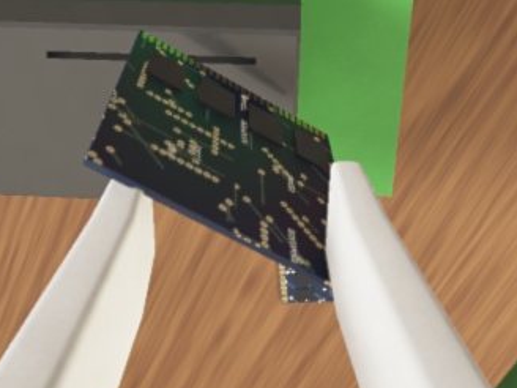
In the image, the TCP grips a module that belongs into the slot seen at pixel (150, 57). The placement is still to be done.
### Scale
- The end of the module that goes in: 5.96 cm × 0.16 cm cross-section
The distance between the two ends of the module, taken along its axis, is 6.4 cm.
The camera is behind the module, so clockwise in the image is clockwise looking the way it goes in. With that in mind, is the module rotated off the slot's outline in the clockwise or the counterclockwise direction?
It's rotated off in the clockwise direction.
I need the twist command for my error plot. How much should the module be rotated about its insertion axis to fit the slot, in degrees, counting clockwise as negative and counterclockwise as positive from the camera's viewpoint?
31°
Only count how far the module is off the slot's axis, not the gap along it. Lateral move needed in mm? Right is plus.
-24.9 mm
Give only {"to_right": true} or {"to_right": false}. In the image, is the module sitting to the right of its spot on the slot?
{"to_right": true}
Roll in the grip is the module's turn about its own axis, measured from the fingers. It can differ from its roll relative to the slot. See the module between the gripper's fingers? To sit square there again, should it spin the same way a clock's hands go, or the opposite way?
It should spin the opposite way to a clock's hands, by 31°.
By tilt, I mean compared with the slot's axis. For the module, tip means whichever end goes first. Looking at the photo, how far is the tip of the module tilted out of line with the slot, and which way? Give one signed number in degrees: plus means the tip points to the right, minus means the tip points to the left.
-3°
